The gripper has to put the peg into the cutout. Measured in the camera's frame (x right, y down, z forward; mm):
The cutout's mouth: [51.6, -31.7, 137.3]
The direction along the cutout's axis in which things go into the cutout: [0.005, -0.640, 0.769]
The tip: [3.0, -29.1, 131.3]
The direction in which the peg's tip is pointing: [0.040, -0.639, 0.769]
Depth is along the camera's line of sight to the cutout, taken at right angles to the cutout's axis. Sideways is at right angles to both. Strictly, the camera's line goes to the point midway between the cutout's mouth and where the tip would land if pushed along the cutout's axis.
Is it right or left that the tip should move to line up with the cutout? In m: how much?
0.0440 m right
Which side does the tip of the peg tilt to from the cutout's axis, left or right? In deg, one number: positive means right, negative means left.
+1.8
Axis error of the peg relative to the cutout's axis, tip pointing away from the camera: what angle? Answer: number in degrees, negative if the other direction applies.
+0.8
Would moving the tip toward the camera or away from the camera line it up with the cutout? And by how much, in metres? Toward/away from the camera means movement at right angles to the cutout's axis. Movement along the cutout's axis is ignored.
0.0207 m away
